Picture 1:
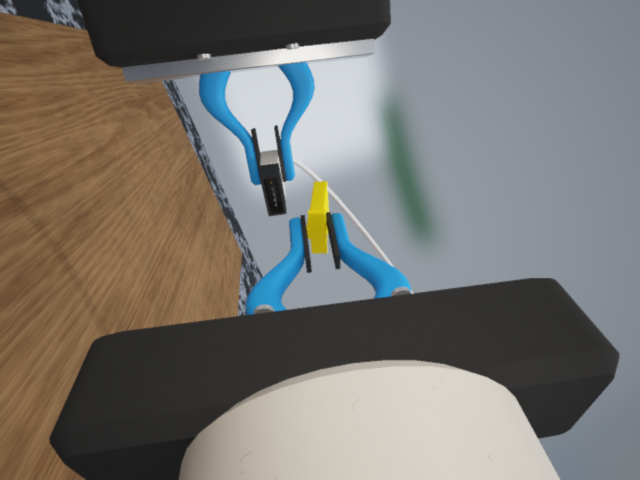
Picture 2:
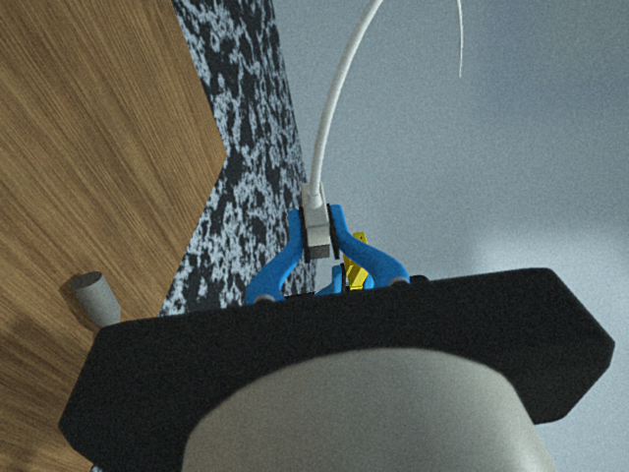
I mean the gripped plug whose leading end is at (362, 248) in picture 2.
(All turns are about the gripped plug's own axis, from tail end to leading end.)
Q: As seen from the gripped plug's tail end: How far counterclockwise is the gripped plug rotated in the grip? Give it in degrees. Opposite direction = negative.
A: 0.0

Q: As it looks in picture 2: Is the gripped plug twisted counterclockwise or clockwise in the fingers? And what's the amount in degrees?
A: 0.0°
